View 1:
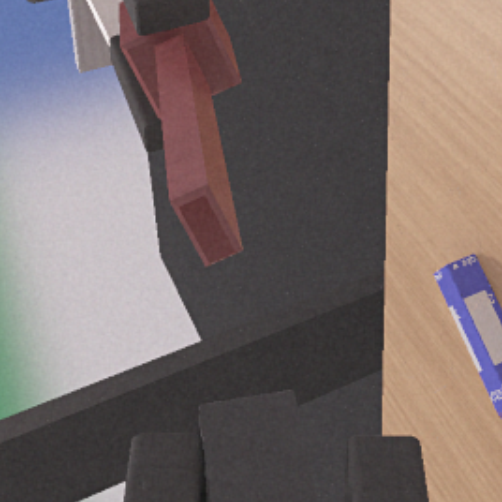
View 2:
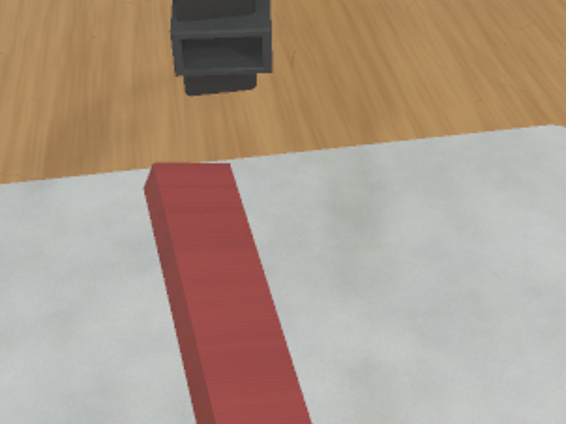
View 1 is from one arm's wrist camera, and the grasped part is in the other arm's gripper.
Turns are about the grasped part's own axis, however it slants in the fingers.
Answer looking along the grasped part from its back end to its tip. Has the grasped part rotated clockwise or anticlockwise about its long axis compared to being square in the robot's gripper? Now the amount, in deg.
22 deg clockwise
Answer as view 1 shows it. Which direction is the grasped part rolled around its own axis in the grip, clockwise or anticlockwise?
Anticlockwise
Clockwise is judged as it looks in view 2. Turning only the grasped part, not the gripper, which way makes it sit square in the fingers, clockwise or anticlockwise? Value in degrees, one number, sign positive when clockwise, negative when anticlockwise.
-22
